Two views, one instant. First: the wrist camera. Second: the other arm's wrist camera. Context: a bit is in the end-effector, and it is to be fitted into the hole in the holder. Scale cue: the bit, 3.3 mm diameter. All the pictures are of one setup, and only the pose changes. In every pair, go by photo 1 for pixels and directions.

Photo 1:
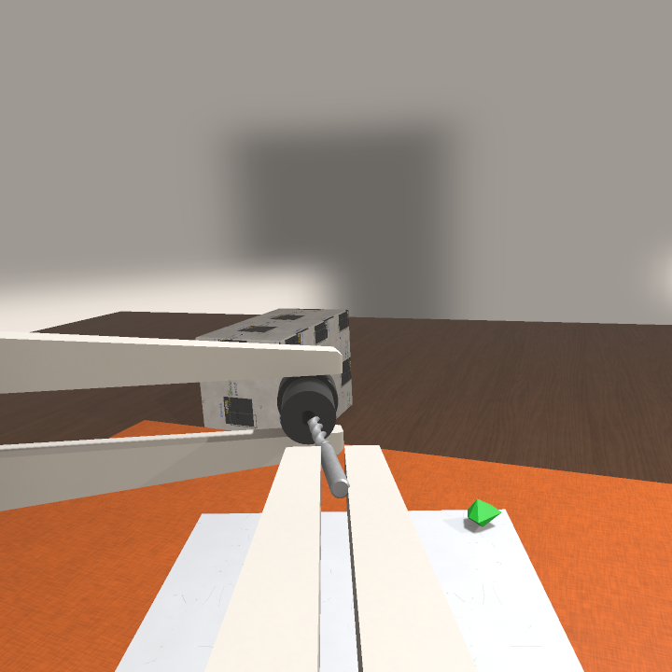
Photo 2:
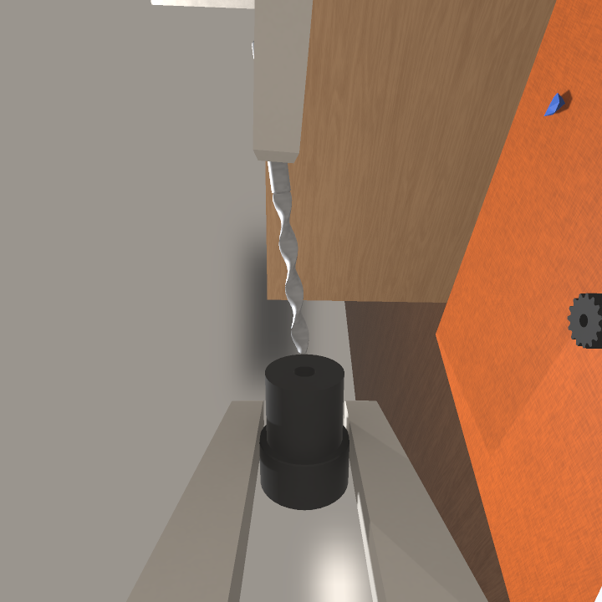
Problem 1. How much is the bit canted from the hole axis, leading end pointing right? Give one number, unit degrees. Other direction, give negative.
-4
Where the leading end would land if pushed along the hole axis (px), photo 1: (313, 416)

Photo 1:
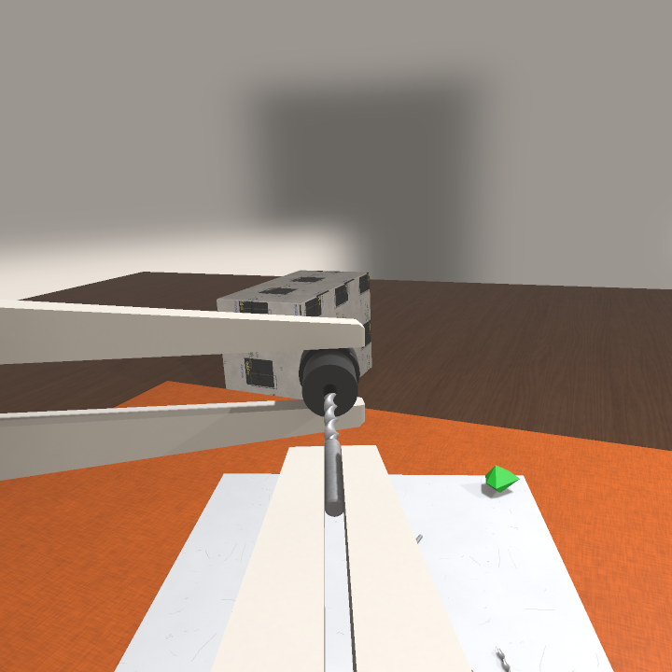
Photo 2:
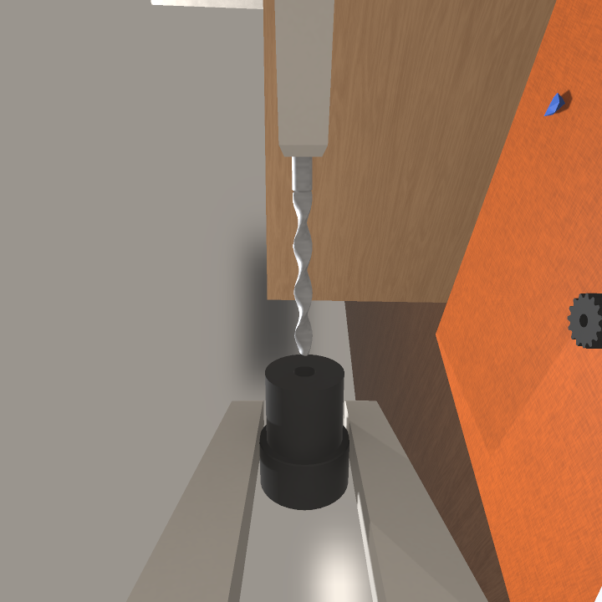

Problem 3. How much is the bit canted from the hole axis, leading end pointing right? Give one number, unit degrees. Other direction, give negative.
0
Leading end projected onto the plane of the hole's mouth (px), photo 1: (330, 390)

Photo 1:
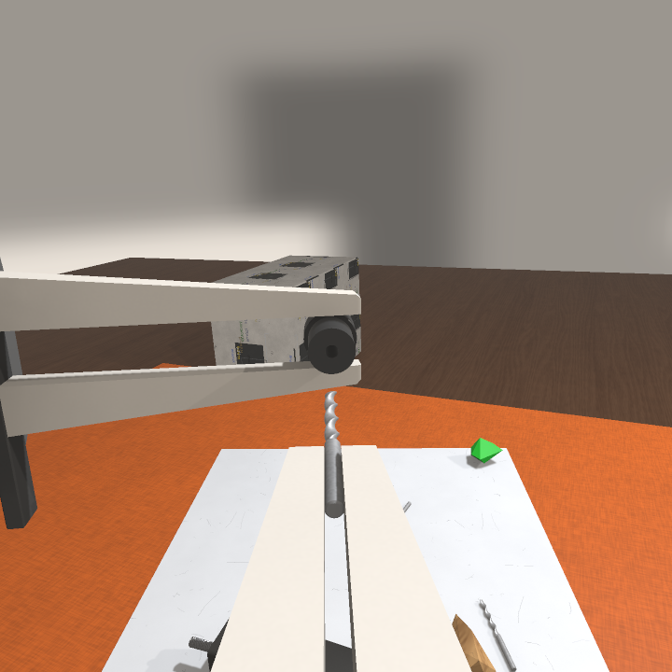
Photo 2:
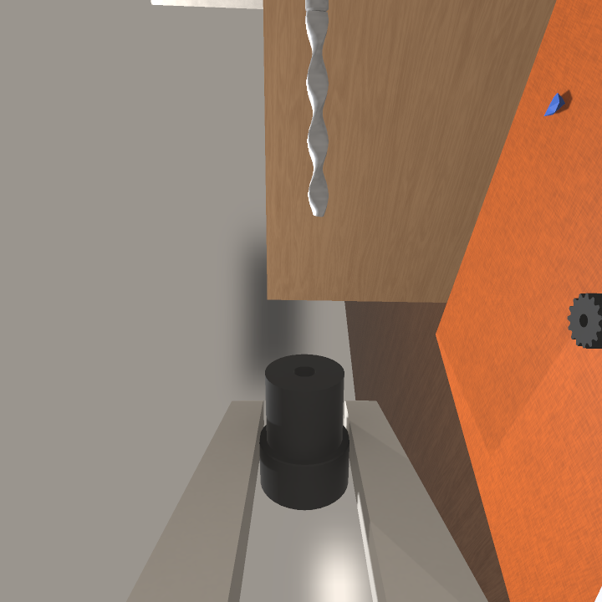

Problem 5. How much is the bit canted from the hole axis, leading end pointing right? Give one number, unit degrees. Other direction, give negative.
1
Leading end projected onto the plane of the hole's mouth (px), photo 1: (327, 358)

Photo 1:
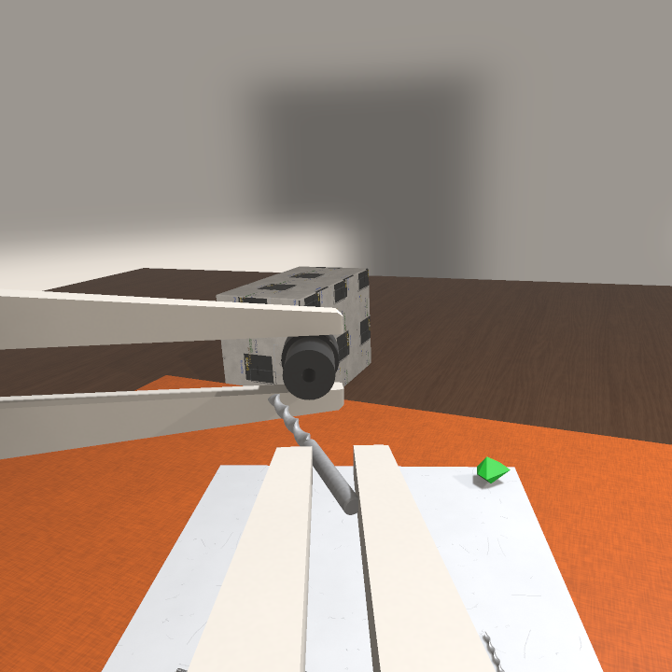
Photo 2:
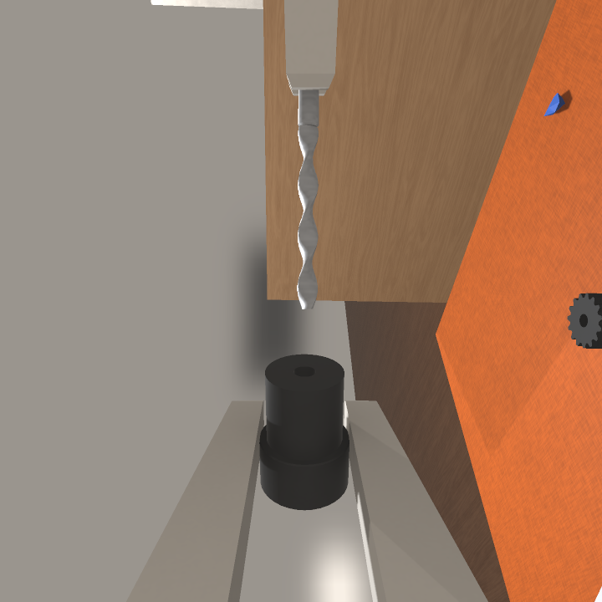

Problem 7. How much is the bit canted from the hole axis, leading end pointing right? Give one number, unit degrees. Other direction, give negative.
-19
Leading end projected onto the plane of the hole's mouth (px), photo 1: (278, 377)
